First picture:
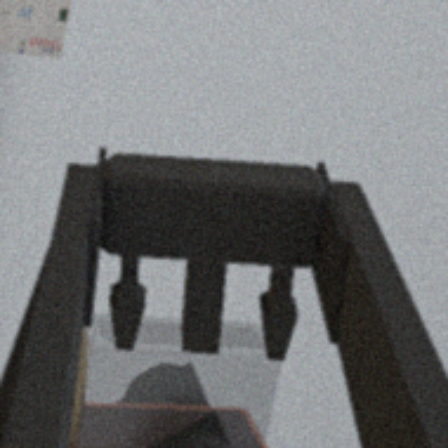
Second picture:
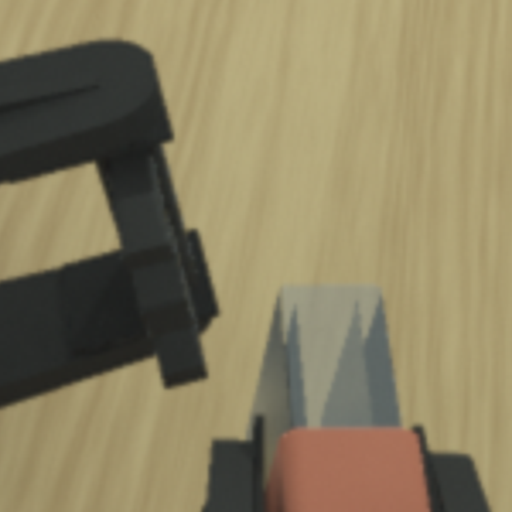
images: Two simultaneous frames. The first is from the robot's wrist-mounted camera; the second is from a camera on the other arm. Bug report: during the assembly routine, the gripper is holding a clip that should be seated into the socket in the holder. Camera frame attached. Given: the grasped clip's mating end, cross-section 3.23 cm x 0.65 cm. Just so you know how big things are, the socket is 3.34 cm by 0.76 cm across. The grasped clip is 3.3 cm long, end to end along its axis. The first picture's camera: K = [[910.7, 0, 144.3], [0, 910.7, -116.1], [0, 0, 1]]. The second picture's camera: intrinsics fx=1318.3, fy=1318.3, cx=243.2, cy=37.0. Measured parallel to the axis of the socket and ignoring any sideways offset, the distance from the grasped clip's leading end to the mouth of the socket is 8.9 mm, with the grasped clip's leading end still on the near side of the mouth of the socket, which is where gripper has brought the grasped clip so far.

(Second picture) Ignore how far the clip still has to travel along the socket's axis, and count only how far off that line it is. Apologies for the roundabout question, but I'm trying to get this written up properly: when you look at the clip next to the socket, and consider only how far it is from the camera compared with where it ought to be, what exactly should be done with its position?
Move it closer to the camera

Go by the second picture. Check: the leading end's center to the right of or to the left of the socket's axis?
Left

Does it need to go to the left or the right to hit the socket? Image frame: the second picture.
right

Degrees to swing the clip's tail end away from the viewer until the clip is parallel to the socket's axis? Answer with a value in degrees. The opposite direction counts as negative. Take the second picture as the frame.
-8.3

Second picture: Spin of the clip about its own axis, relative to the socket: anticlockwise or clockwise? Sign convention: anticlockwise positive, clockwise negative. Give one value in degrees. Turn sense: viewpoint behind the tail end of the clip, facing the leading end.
-14.0

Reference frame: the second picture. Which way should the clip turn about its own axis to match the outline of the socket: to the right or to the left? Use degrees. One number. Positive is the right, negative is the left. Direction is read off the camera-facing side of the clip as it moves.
14.0

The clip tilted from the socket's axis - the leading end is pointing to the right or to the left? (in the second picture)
Right

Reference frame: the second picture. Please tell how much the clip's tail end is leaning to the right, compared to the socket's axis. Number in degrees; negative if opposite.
-8.6
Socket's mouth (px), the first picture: (182, 334)
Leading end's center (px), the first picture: (199, 342)
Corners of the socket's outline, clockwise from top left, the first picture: (95, 318), (254, 327), (268, 349), (102, 341)
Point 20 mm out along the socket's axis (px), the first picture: (202, 234)
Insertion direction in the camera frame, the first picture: [-0.19, 0.98, 0.05]
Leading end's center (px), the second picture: (167, 320)
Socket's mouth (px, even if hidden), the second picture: (308, 365)
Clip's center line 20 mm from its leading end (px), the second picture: (146, 215)
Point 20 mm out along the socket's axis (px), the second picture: (295, 237)
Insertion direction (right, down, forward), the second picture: [0.06, 0.72, -0.69]
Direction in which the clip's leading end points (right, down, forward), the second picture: [0.20, 0.60, -0.77]
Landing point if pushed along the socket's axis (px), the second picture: (168, 379)
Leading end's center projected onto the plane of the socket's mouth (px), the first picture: (189, 391)
